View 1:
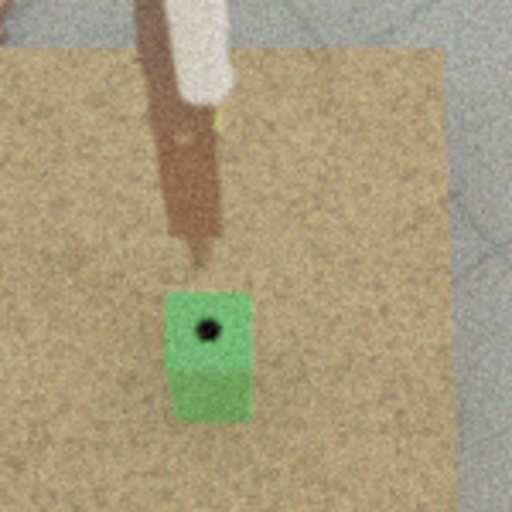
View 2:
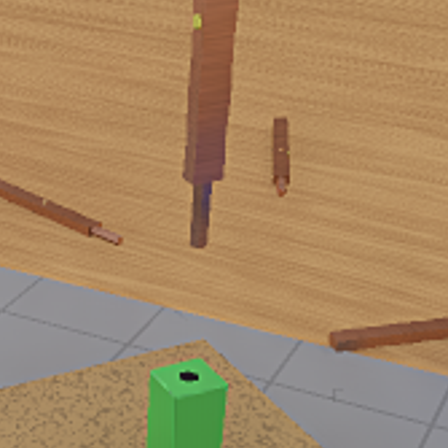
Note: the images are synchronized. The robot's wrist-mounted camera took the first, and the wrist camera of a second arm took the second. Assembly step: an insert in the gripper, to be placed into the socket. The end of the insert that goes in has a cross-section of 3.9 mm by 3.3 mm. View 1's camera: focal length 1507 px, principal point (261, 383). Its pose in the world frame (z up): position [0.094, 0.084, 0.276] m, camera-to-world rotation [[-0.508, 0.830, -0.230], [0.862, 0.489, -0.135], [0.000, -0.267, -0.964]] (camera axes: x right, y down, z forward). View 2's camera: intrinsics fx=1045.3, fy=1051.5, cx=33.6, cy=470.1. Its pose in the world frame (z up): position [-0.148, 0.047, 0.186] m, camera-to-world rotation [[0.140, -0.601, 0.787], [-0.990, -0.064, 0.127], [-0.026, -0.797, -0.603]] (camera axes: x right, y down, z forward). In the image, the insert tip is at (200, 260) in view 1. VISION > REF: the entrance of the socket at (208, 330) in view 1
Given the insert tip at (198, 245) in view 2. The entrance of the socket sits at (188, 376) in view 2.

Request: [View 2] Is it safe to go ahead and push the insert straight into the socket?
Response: Yes. It's lined up and straight, so guide it straight in.
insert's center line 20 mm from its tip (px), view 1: (193, 199)
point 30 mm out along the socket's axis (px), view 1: (200, 258)
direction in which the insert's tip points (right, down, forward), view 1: [0.00, 0.27, 0.96]
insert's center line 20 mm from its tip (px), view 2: (205, 142)
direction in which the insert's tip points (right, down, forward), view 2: [0.03, 0.80, 0.60]
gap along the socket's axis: 30 mm
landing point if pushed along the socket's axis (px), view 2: (188, 376)
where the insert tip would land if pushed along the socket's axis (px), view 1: (208, 330)
